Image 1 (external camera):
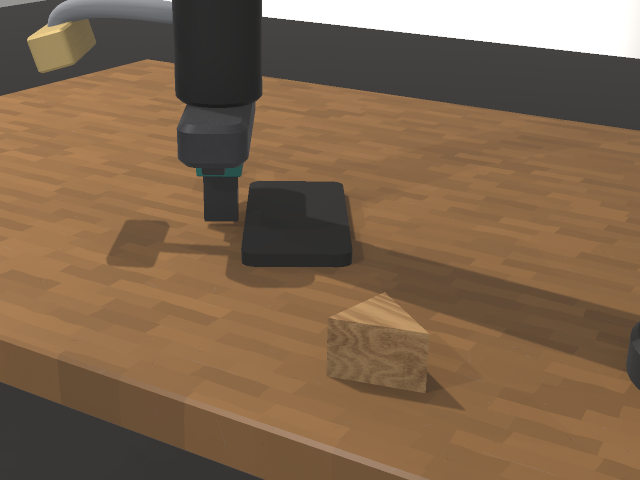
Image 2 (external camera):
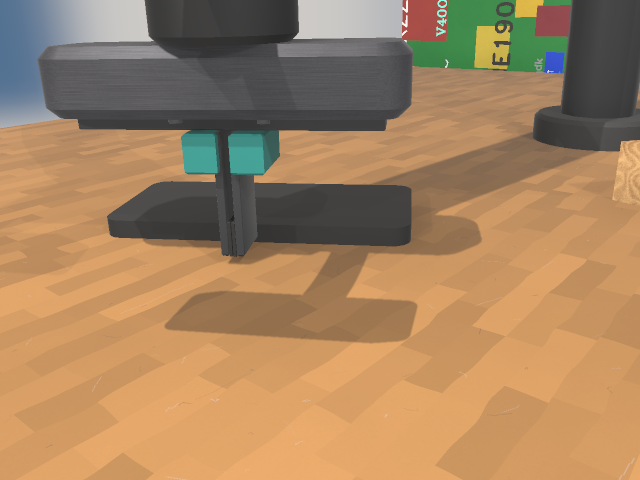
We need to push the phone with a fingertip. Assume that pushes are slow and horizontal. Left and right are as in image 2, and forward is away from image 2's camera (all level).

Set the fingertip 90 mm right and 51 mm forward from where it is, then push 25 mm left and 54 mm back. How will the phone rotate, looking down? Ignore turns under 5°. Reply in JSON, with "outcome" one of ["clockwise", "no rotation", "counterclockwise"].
{"outcome": "clockwise"}
